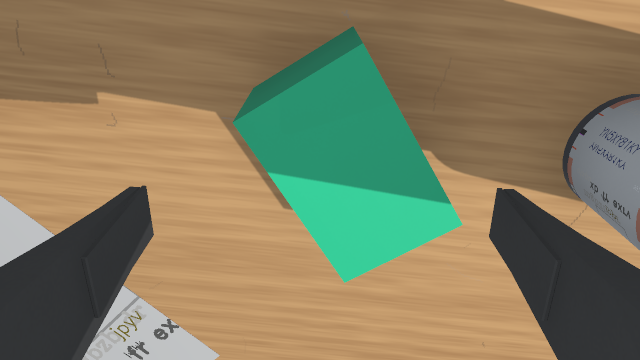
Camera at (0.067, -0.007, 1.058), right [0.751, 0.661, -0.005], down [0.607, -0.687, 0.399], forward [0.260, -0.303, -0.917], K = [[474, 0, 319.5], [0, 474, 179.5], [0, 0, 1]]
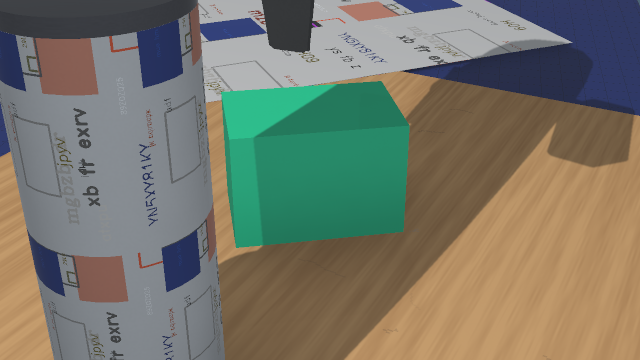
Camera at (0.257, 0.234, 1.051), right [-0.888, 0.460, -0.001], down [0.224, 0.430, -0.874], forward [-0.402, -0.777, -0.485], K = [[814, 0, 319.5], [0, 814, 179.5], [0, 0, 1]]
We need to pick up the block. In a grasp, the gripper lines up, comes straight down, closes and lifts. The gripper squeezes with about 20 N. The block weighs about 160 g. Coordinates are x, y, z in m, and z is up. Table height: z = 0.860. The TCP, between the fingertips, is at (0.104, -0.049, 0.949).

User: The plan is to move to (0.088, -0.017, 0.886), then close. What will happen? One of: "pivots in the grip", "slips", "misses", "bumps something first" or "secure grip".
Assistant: slips

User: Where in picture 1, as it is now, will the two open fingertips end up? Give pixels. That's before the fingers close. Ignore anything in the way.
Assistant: (221, 40) and (472, 41)

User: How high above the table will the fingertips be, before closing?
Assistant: 0.026 m
